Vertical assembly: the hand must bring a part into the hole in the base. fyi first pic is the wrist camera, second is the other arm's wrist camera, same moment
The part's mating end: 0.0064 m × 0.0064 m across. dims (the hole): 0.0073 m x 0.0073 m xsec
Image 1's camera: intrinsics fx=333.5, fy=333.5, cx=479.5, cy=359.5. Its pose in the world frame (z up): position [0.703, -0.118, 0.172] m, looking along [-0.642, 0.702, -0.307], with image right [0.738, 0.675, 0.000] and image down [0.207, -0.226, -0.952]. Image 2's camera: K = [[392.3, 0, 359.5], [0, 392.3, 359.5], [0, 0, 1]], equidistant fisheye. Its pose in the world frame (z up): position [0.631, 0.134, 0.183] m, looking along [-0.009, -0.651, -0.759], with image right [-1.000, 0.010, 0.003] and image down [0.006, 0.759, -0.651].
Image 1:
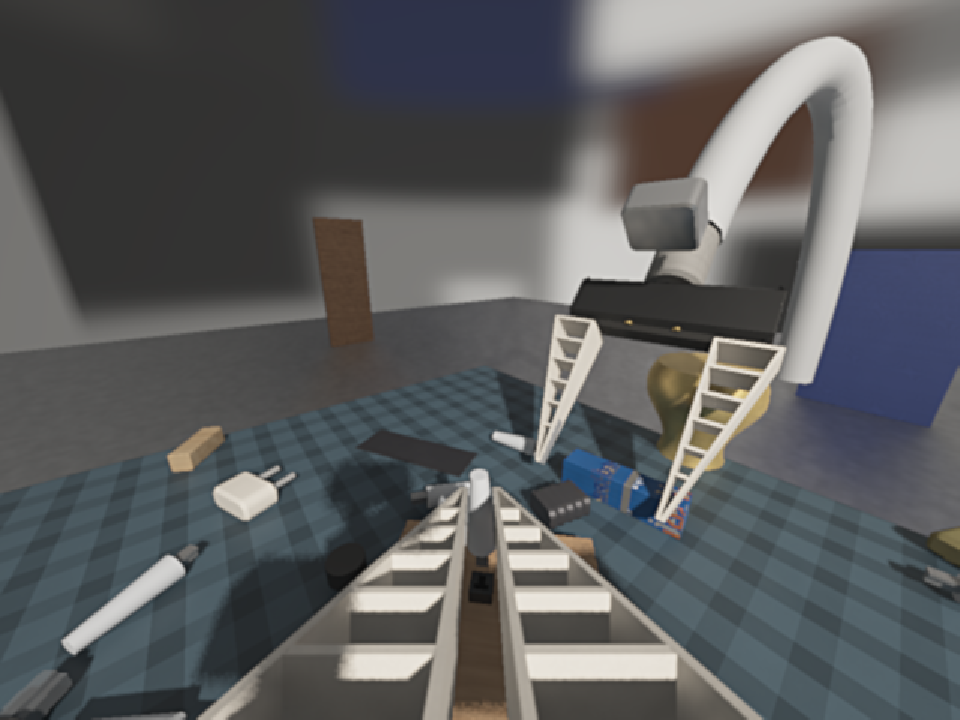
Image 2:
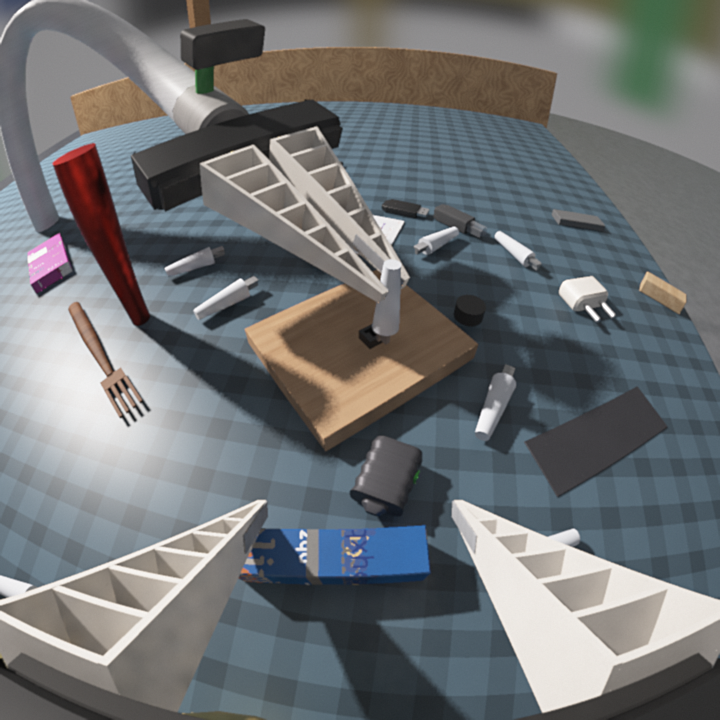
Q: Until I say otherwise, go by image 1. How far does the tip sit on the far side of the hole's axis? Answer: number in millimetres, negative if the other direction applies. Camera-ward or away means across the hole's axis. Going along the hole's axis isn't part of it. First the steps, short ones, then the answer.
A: Image 1: tip at (482, 561), hole at (481, 582)
Image 2: tip at (384, 340), hole at (372, 332)
Let g be the gap along the axis, d the offset away from image 1's camera, and s the offset to the right in image 1
s ≈ 0.6 mm
In image 1 it looks 9.0 mm out along the axis: 0.62 g + 0.78 d = 9.0
In image 2 it looks -4.6 mm out along the axis: 0.7 g - 0.5 d - 0.5 s = -4.6
Solving: g = 1.3 mm, d = 10.5 mm
So: 10.5
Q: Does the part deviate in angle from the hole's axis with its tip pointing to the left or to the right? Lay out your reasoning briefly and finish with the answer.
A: Tip at (482, 561)
50 mm back along its center line: (478, 479)
If it were straight, that would be at (482, 479)
The difference has a component of 4.0 px to the left
At about 2.13 px/mm, that's 4.0 / 2.13 = 1.9 mm
Its rear end leans asin(1.9 / 50) = 2° that way, so its tip points to the right
So: Right
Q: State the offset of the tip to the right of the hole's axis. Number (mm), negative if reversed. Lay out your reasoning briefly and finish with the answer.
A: Tip at (482, 561), hole at (481, 582)
Gap along the axis ≈ 1.3 mm
Pushed straight in, it lands at (482, 563)
Its miss has a component of 1.2 px to the right
Scale that way ≈ 2.0 px/mm
Offset = 1.2 / 2.0 = 0.6 mm
So: 0.6
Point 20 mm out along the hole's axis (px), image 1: (481, 550)
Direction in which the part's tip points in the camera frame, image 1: [0.04, 0.95, 0.30]
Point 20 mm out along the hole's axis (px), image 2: (372, 306)
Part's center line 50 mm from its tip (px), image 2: (392, 268)
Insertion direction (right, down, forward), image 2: [0.00, 0.65, 0.76]
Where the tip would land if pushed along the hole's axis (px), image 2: (383, 342)
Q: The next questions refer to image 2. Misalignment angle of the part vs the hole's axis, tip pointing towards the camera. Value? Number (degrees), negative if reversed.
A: 1
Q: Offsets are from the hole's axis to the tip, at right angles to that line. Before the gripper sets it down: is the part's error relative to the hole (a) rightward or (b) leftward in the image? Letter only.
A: a
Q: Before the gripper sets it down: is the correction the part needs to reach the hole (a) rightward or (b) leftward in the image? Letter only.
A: b
